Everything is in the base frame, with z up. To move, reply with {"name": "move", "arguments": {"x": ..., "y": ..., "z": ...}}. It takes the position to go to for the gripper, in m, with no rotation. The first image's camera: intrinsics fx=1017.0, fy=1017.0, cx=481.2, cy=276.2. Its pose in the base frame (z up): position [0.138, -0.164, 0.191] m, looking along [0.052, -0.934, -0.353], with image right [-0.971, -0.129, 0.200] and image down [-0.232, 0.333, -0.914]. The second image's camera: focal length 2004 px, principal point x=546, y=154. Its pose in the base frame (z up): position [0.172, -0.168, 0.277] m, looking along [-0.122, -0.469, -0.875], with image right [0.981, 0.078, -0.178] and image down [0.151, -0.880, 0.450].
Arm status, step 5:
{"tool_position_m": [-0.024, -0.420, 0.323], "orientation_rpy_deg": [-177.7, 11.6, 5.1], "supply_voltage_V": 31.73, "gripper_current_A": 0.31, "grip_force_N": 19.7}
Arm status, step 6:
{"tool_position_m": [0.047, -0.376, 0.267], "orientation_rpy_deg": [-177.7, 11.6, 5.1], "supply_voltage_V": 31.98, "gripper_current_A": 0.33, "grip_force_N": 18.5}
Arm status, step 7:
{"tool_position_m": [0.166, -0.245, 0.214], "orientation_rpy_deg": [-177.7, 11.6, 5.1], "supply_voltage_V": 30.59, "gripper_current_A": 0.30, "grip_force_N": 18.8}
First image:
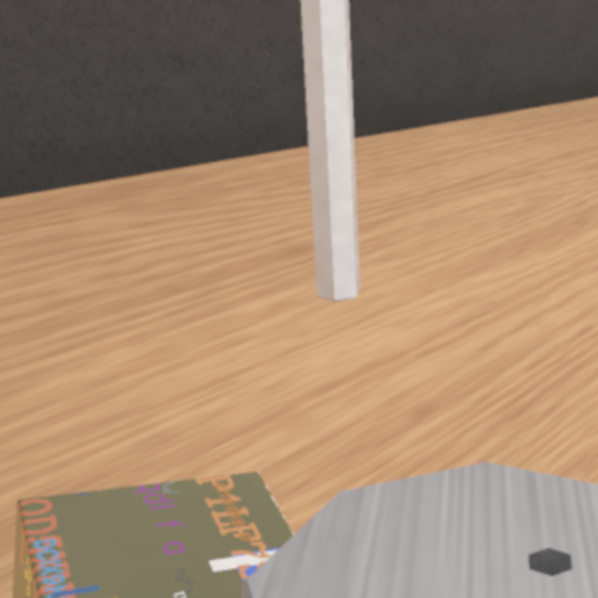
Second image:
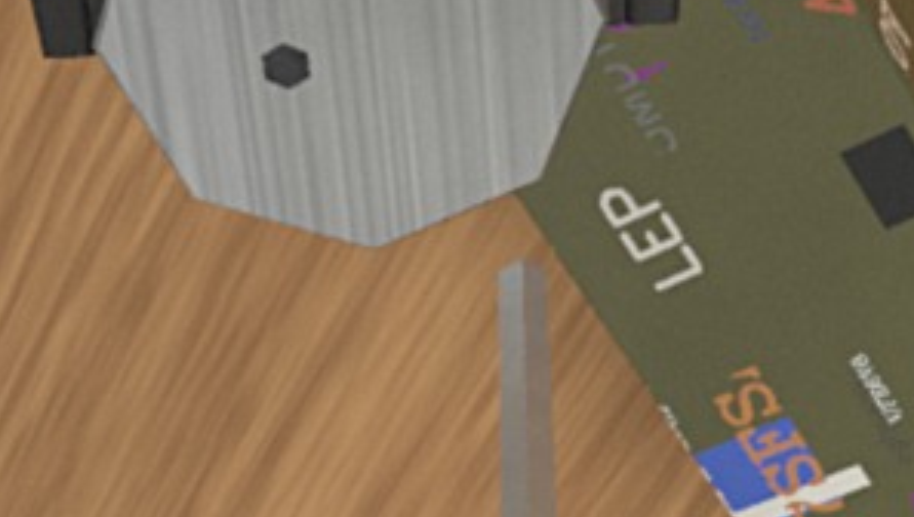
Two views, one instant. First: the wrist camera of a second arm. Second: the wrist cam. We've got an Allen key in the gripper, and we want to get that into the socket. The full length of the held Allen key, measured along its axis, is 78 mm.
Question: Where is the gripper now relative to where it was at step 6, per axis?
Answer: [0.119, 0.131, -0.053]

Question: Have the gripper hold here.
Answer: {"name": "move", "arguments": {"x": 0.166, "y": -0.245, "z": 0.214}}

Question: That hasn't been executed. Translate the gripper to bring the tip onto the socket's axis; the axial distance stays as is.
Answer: {"name": "move", "arguments": {"x": 0.148, "y": -0.240, "z": 0.218}}

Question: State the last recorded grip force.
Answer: 18.8 N
